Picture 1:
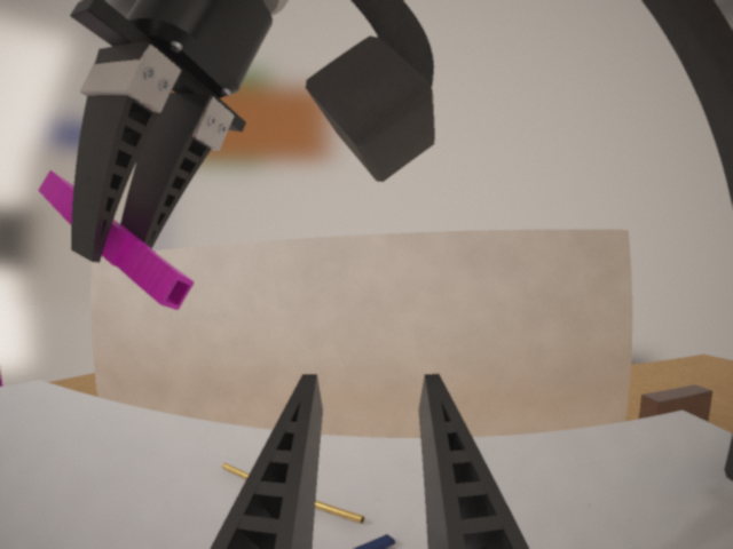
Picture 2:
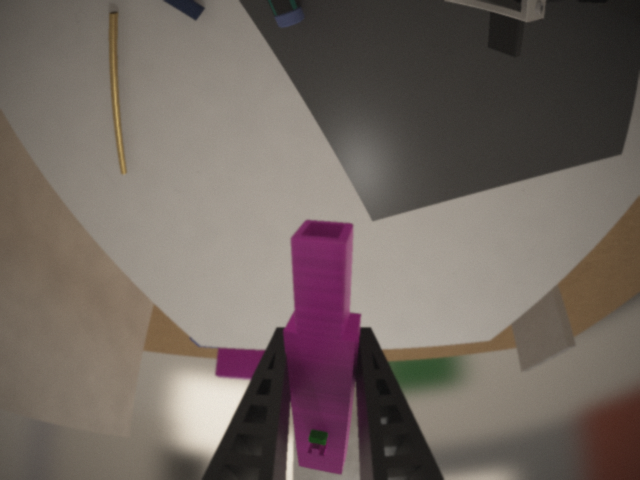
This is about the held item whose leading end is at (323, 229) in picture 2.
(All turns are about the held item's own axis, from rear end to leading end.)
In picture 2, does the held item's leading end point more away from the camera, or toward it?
Toward

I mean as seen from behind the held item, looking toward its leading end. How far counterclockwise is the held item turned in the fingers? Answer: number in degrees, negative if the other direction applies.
13.1

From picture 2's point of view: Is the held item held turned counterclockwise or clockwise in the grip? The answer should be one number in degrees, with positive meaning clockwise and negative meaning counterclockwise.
13.1

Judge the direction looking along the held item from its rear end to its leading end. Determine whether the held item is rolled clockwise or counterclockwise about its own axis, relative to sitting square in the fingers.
Counterclockwise
